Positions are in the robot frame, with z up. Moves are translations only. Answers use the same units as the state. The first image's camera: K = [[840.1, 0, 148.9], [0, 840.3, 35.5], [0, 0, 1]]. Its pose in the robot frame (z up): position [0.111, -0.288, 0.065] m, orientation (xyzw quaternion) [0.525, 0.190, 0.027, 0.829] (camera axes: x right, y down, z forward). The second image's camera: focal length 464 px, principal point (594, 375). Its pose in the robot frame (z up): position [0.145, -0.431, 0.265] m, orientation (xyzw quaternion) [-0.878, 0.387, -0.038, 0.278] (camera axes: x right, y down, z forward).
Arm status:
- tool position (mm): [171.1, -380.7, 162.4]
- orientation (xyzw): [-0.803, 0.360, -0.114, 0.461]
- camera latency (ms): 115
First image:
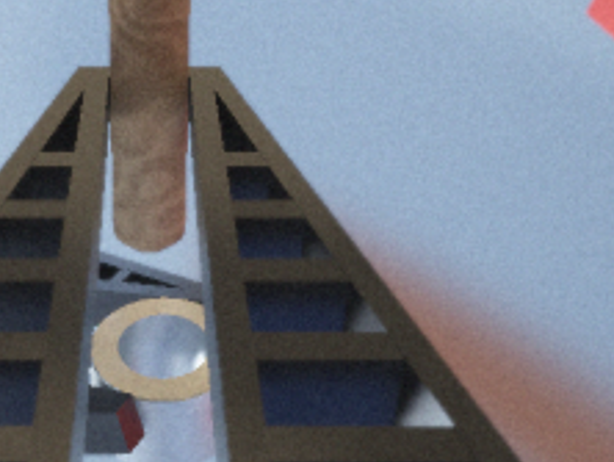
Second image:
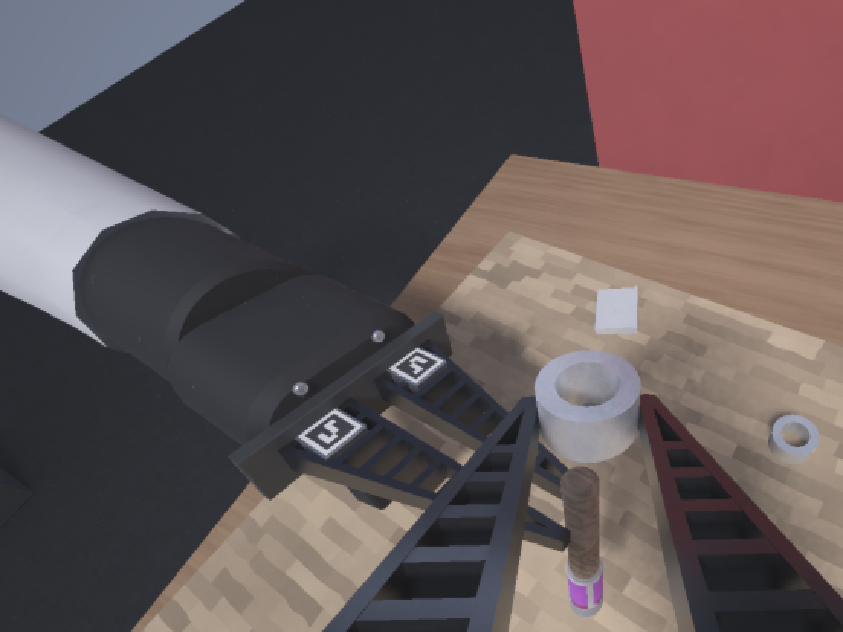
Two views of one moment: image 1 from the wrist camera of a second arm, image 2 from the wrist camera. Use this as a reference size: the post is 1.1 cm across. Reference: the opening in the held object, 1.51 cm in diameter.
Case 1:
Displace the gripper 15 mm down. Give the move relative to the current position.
[0.0, 0.0, -15.0]
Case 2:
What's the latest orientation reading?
[-0.803, 0.360, -0.114, 0.461]
